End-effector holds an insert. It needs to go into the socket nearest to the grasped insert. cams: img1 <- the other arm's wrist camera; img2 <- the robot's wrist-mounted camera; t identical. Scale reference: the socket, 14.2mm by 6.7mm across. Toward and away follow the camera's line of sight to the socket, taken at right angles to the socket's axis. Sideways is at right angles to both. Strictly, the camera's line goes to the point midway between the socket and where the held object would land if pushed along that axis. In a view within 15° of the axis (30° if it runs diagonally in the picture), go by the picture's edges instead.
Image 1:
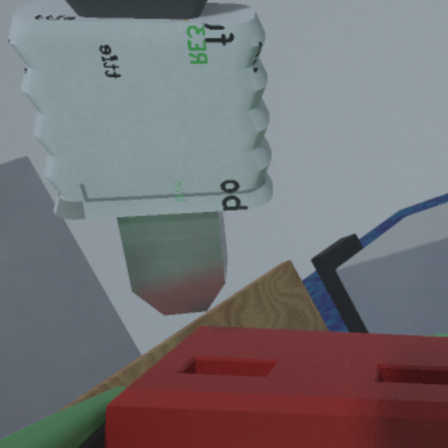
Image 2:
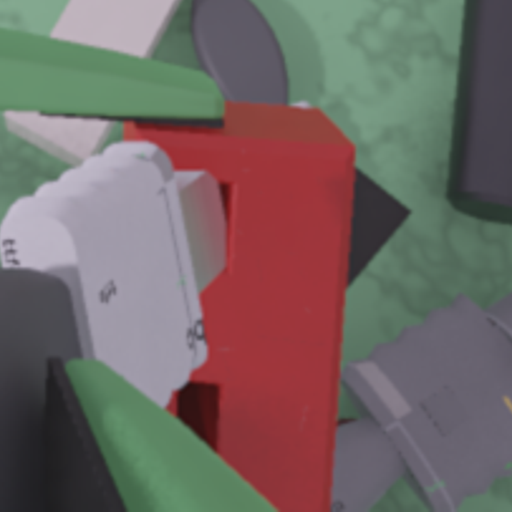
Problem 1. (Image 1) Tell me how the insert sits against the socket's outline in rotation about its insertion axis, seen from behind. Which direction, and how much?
Counterclockwise, 14.7 degrees
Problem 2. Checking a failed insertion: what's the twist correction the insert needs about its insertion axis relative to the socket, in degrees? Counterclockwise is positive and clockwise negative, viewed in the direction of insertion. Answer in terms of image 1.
-14.7°
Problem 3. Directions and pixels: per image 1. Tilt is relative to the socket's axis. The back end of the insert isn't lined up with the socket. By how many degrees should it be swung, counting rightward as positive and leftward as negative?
+6.8°
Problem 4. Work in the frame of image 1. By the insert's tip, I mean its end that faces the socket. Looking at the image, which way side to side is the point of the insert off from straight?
Right
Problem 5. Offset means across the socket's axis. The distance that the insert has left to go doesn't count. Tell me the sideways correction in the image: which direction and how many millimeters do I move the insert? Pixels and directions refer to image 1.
Right, 7.2 mm
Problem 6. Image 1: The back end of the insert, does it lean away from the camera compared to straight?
No
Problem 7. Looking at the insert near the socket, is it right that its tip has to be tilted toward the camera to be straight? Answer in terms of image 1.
Yes
